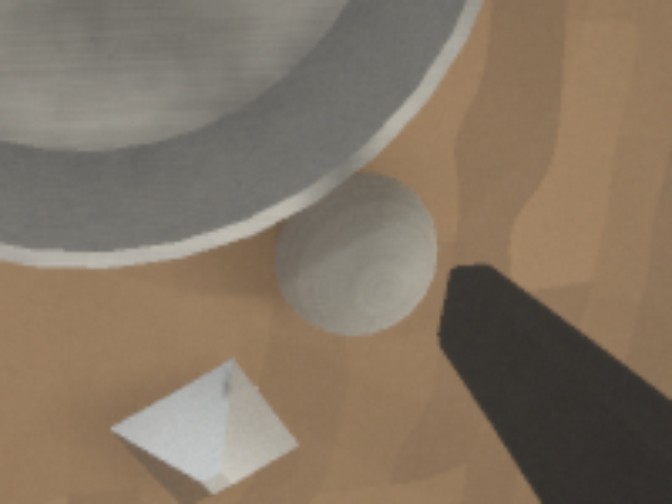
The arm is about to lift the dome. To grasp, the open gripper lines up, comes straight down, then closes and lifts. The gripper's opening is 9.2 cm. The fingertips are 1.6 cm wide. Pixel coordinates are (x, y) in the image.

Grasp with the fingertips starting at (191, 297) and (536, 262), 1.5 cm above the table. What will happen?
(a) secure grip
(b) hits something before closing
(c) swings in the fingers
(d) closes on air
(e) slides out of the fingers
e
